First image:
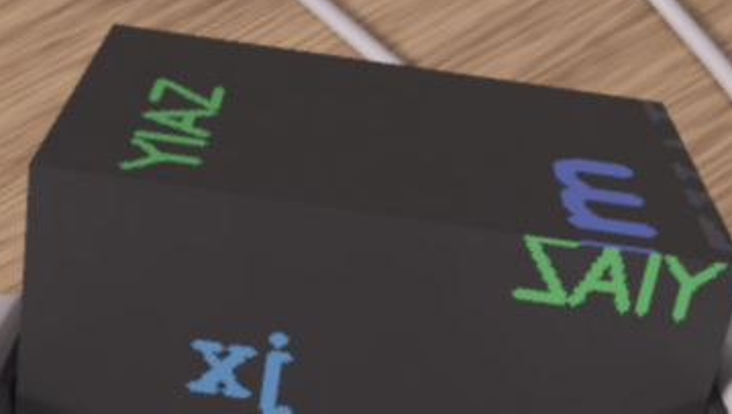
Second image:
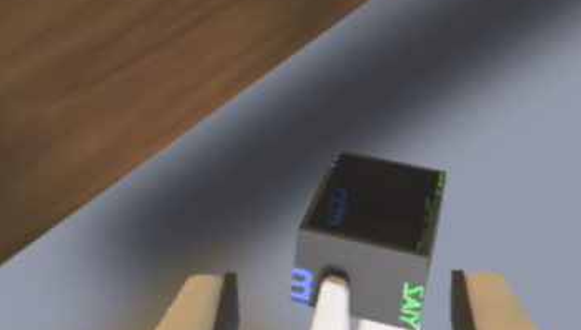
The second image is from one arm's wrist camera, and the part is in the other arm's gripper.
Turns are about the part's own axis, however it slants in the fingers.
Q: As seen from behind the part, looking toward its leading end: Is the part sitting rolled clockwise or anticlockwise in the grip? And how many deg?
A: Clockwise, 9 degrees
